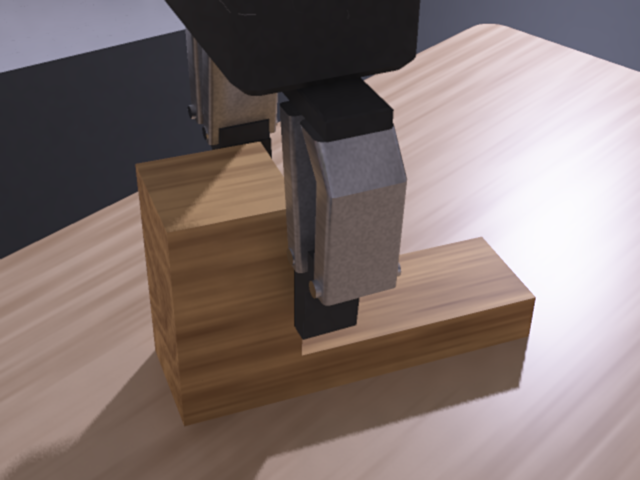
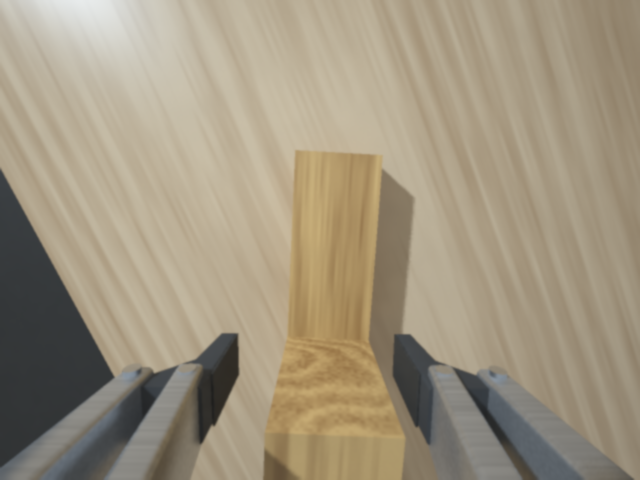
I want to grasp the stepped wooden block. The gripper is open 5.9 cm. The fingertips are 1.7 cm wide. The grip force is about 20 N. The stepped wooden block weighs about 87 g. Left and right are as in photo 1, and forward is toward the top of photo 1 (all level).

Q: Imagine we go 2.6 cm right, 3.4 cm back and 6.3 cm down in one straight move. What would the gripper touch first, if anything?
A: The stepped wooden block
